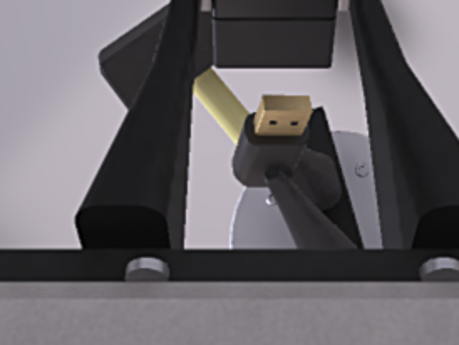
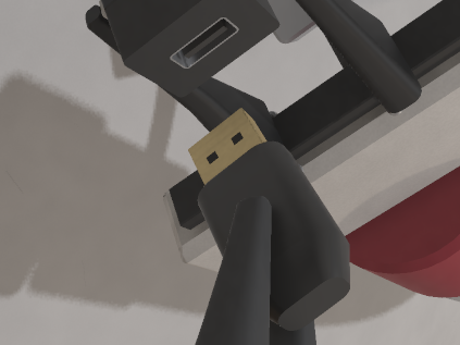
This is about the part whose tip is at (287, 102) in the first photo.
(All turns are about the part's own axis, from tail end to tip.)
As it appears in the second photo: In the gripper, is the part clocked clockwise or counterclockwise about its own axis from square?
counterclockwise
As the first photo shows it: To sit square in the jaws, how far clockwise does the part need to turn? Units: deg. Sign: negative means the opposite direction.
-5
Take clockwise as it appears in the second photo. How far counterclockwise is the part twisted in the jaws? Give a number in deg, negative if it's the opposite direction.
5
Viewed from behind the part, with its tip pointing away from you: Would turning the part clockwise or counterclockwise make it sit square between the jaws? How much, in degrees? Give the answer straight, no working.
clockwise, 5°
